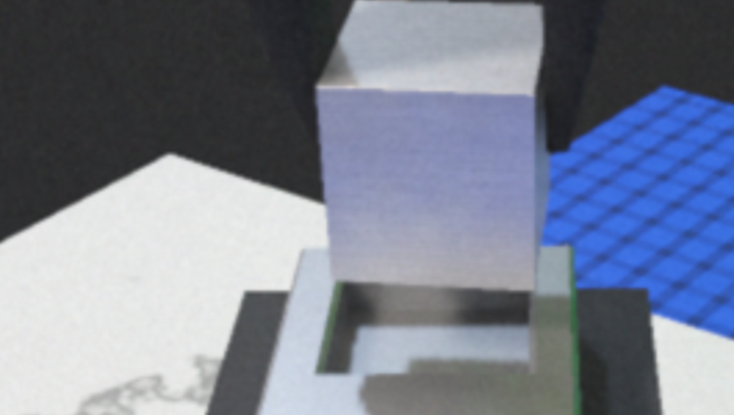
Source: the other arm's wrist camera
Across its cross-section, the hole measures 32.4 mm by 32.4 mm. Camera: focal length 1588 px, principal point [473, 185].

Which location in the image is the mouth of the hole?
[431, 314]
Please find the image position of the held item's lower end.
[445, 232]
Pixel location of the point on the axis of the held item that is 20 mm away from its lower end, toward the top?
[442, 123]
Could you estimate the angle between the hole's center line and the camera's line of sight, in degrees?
57.9
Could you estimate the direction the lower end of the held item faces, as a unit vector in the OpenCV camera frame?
[0.02, 0.87, 0.50]
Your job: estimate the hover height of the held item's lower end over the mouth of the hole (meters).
0.0145
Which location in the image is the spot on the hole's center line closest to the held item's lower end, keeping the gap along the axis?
[427, 238]
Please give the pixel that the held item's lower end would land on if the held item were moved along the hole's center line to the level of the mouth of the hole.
[449, 308]
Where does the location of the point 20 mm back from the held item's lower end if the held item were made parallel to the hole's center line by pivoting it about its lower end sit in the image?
[440, 121]
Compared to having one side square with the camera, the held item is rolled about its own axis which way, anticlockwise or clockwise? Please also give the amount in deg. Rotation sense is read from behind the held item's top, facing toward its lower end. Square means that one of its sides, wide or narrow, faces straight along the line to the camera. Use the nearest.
8.6° clockwise
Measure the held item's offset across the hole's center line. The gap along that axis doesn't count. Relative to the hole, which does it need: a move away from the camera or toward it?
toward
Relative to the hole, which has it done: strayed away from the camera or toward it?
away
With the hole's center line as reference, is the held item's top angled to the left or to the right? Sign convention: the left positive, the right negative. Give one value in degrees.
-0.8
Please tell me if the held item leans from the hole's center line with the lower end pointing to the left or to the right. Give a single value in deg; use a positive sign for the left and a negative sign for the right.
+0.8
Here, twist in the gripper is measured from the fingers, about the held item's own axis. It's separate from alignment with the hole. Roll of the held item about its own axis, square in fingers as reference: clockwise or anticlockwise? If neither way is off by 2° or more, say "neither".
clockwise
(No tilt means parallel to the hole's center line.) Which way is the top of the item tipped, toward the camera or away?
toward
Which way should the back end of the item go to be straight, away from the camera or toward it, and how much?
Away from the camera, 2.5 degrees.
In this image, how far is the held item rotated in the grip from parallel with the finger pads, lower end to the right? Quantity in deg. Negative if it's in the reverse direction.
-1.0
